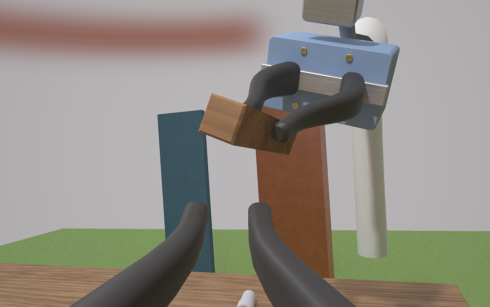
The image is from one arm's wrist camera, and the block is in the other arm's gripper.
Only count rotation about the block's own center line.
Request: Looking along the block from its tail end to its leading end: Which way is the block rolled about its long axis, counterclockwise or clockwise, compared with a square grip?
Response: Counterclockwise
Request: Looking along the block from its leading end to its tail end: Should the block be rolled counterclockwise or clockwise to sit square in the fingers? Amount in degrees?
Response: Counterclockwise, 6 degrees
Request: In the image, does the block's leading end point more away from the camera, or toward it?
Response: Toward
